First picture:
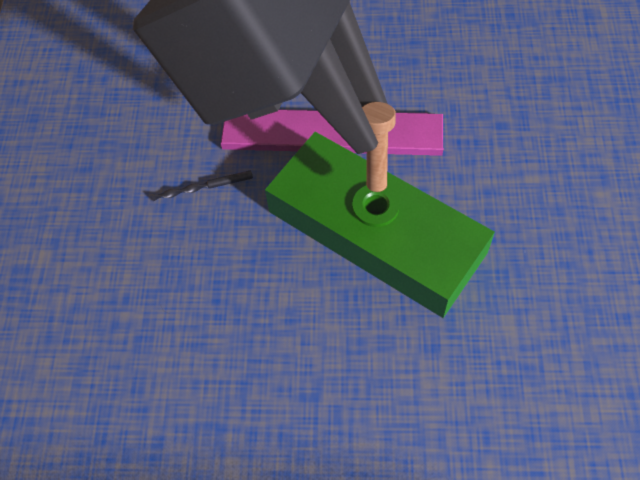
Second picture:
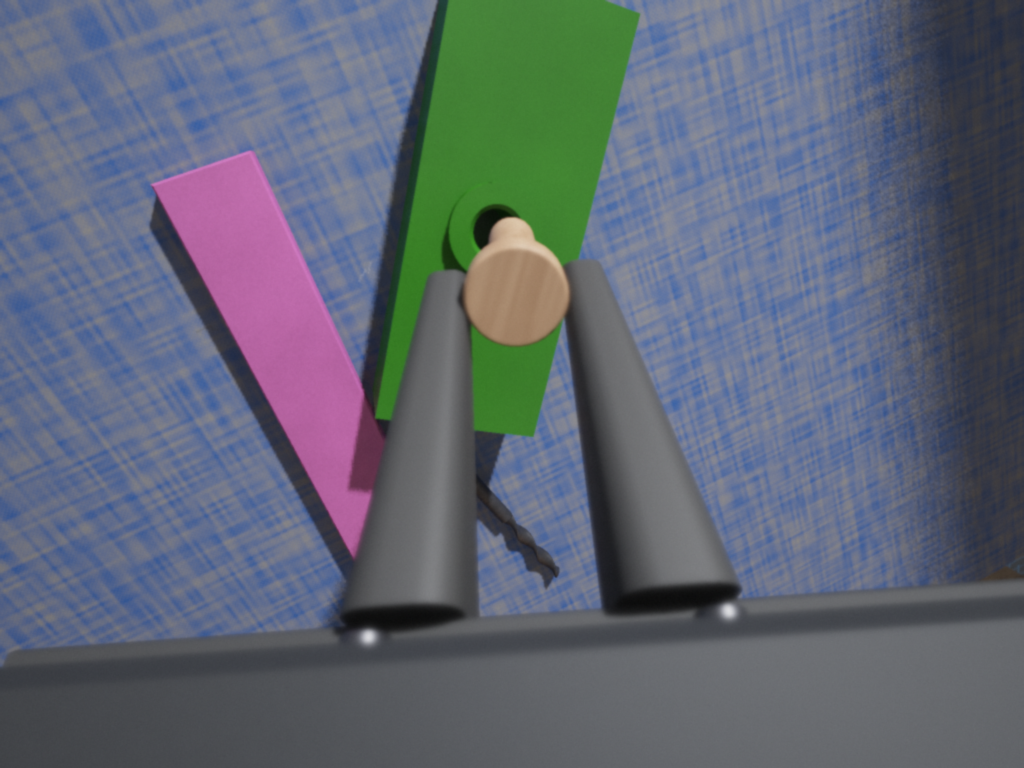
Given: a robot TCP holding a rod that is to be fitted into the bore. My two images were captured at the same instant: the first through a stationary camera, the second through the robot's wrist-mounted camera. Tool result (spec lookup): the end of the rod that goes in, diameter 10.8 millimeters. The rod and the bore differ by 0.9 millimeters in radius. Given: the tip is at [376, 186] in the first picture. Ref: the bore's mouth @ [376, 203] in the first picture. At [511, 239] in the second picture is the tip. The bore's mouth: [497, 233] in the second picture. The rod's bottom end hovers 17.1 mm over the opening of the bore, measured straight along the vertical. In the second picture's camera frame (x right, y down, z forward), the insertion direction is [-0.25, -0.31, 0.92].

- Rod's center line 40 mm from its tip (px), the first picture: [377, 128]
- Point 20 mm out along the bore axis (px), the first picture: [377, 184]
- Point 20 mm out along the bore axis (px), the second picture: [515, 239]
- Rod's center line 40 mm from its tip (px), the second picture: [514, 282]
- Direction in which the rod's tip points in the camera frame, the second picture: [-0.02, -0.42, 0.91]
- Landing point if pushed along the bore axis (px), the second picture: [495, 233]
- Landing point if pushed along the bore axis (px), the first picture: [376, 202]

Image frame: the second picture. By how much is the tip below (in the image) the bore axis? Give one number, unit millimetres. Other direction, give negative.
0

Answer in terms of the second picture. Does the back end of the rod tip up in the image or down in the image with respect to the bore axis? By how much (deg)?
Down, 6.0°

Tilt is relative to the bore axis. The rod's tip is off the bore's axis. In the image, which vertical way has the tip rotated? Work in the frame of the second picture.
Up

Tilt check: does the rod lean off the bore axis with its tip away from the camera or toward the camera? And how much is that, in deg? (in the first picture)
Toward, 14.5°

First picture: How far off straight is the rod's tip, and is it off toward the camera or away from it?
14.5°, toward the camera
